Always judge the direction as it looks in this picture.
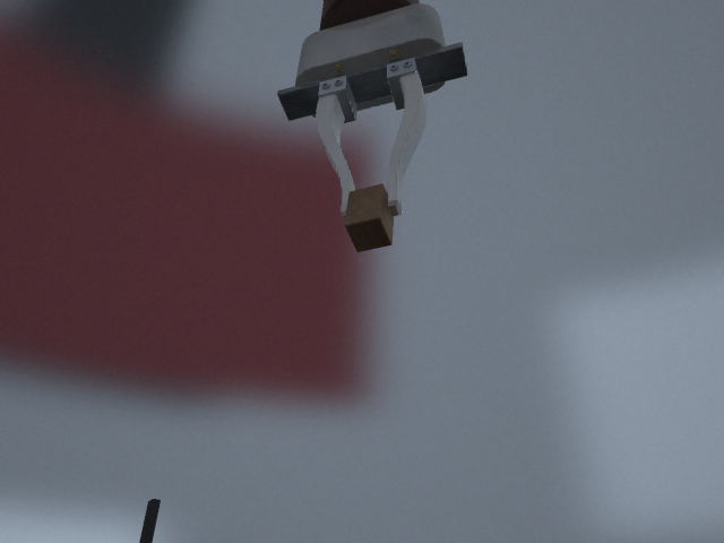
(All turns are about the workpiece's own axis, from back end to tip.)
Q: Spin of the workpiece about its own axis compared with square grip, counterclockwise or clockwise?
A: Counterclockwise
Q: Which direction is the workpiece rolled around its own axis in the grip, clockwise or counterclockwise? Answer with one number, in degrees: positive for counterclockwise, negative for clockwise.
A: 4
